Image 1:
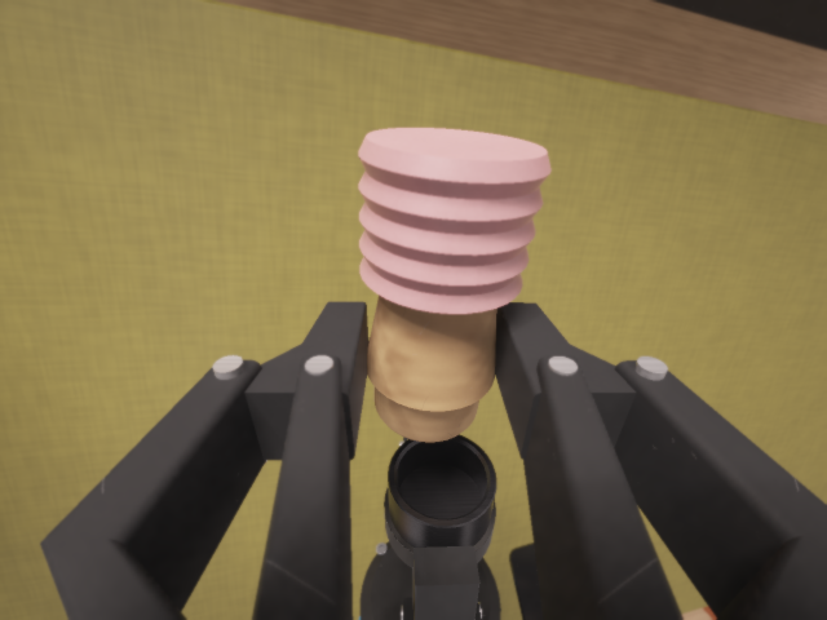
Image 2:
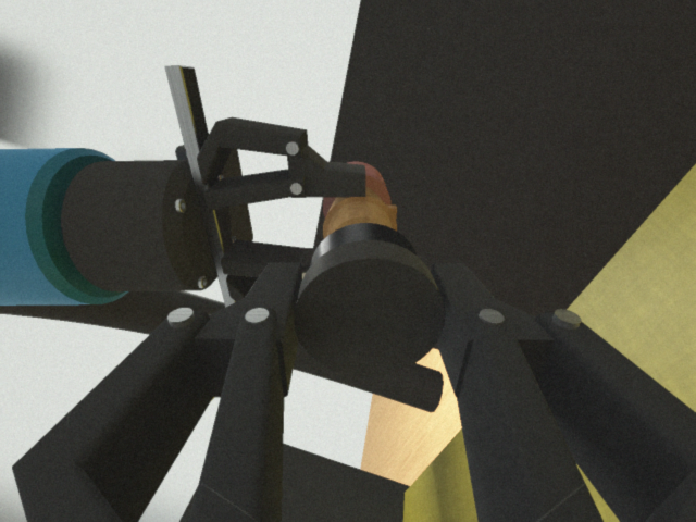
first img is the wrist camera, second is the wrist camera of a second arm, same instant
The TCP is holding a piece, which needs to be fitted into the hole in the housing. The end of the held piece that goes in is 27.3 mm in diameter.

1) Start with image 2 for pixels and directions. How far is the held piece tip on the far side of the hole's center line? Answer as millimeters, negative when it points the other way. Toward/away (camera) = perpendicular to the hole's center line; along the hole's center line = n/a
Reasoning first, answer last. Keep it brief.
Image 2: tip at (361, 247), hole at (364, 272)
Image 1: tip at (425, 402), hole at (441, 472)
Let g be the gap along the axis, d the offset away from image 2's camera, and s the offset to the right in image 2
s ≈ -0.1 mm
In image 2 it looks 10.2 mm out along the axis: 0.52 g - 0.86 d = 10.2
In image 1 it looks -5.8 mm across the axis (right is positive): -1.0 d - 0.06 s = -5.8
Solving: g = 29.2 mm, d = 5.8 mm
=> 5.8
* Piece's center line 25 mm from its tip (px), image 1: (434, 325)
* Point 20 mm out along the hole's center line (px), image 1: (445, 427)
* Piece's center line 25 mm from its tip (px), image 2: (358, 220)
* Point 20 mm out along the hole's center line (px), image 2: (362, 244)
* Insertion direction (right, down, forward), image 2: [0.00, 0.48, -0.88]
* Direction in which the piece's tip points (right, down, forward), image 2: [0.02, 0.53, -0.85]
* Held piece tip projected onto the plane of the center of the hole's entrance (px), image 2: (365, 288)
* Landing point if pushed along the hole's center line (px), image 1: (422, 471)
